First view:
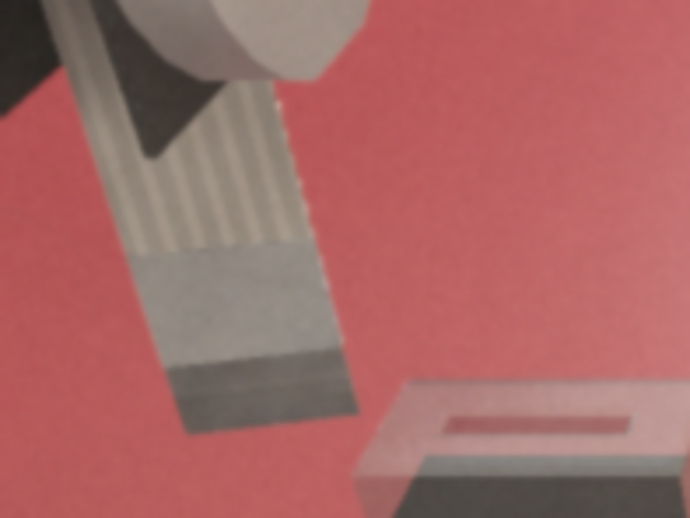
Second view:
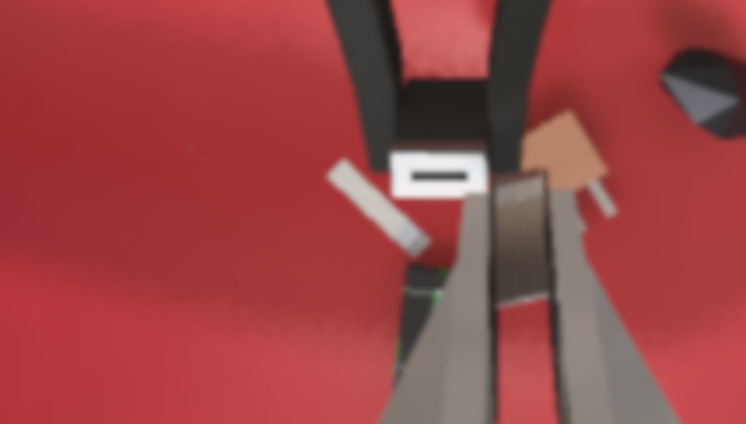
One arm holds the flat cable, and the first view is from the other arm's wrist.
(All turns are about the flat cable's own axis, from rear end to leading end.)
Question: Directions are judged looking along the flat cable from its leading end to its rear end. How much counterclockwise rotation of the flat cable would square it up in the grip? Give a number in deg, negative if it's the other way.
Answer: 14.6

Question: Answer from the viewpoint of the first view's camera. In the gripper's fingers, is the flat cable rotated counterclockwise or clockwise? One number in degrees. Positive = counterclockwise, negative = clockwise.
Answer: 14.6
